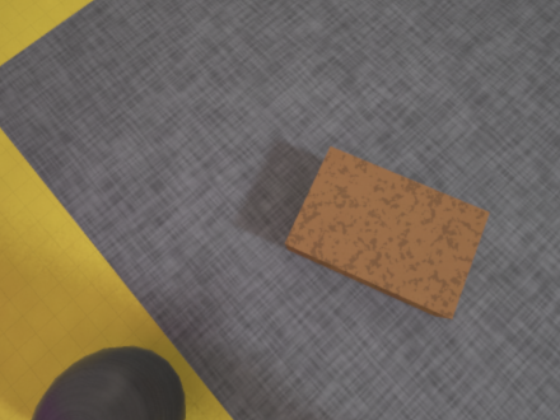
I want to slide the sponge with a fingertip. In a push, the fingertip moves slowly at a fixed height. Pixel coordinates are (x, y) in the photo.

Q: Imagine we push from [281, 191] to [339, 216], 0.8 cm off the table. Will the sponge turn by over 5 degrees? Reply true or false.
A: false
